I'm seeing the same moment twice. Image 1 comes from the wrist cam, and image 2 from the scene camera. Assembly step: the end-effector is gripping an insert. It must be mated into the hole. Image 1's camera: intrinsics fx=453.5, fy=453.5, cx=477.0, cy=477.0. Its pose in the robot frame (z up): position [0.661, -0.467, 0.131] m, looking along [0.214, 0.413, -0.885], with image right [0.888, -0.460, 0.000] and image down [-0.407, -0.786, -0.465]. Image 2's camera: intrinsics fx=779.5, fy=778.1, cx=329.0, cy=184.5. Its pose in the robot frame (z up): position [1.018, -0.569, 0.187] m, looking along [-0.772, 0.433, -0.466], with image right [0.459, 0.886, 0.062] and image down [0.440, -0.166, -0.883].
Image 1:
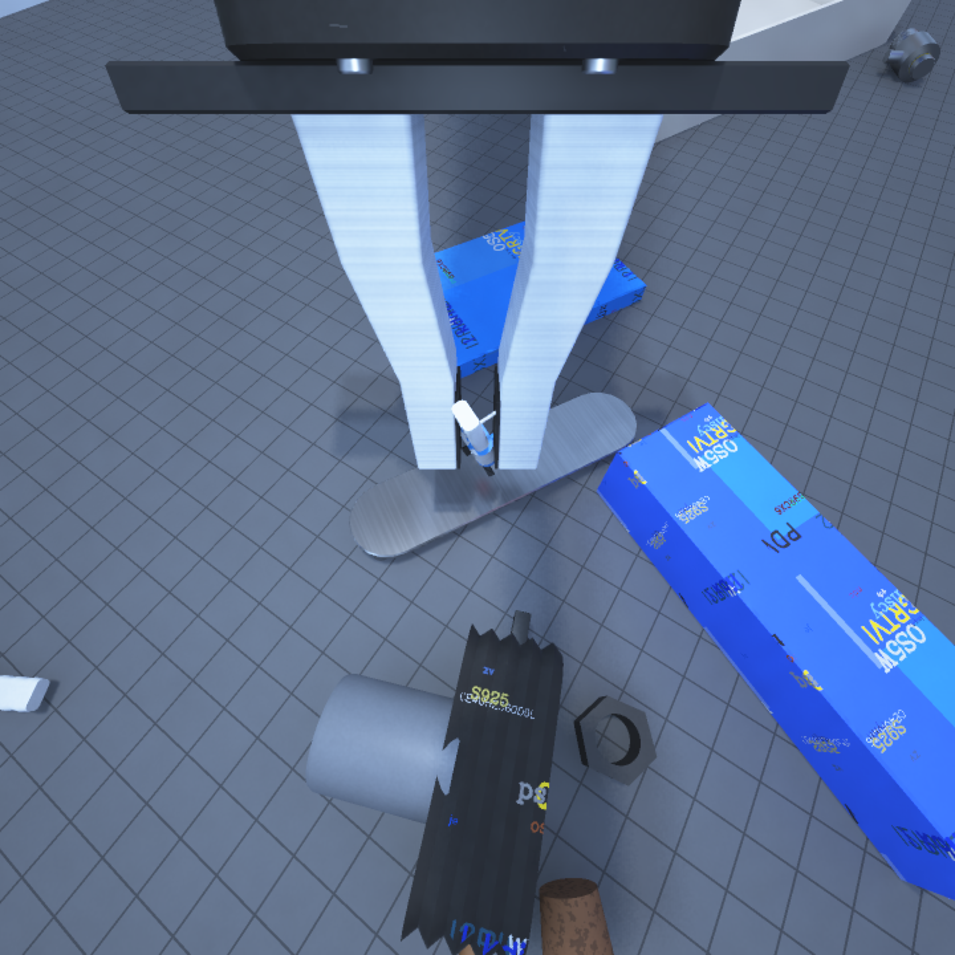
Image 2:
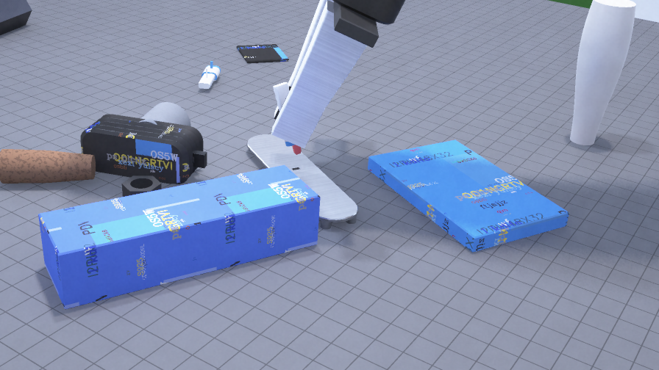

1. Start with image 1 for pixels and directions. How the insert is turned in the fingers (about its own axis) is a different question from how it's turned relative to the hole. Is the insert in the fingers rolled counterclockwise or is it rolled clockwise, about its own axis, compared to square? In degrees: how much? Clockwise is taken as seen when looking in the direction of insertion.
Hard to tell from this view: somewhere between 9 degrees counterclockwise and 40 degrees counterclockwise. I'd look again from closer, or from another side.

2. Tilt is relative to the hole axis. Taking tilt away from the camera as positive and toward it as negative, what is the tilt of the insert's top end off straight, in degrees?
-17°

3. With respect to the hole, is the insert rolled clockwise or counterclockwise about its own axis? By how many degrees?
Hard to tell from this view: probably between 10 degrees clockwise and 21 degrees counterclockwise. I'd look again from closer, or from another side.

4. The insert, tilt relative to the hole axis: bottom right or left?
right
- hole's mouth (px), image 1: (488, 470)
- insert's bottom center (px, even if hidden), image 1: (485, 455)
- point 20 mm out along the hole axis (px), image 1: (490, 435)
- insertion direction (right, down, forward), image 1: [0.00, 0.47, 0.89]
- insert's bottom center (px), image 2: (298, 153)
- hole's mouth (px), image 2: (295, 168)
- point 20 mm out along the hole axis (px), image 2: (297, 133)
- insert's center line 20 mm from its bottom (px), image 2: (288, 117)
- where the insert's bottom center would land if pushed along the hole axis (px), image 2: (297, 167)
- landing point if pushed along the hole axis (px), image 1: (485, 468)
